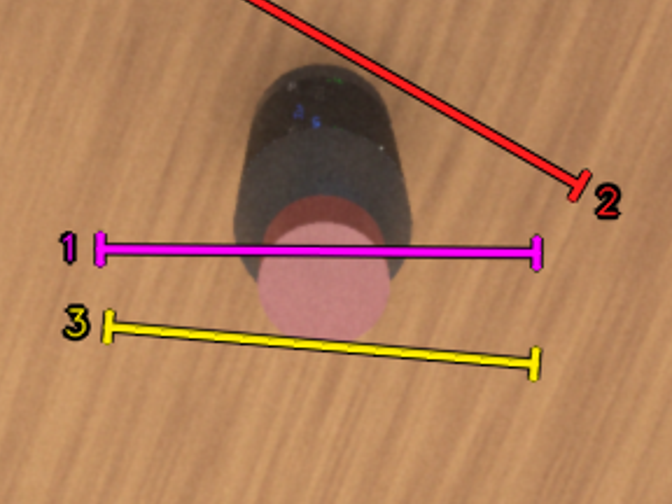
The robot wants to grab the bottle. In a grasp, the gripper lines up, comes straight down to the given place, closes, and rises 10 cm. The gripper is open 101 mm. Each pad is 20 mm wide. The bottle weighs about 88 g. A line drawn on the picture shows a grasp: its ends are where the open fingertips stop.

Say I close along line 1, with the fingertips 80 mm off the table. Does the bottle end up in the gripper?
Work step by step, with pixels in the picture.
Open fingertips: [100, 249] and [536, 253]
Way in: clear.
The fingers overlap it by 21 mm from their tips.
Width at the pads: 31 mm
Once gripped, the pads press on it about 30° from head-on.
Weight: about 88 g
Center of mass: [322, 186], 2 mm horizontally from the middle of where it's gripped
The pads can hold that.
Answer: Yes.
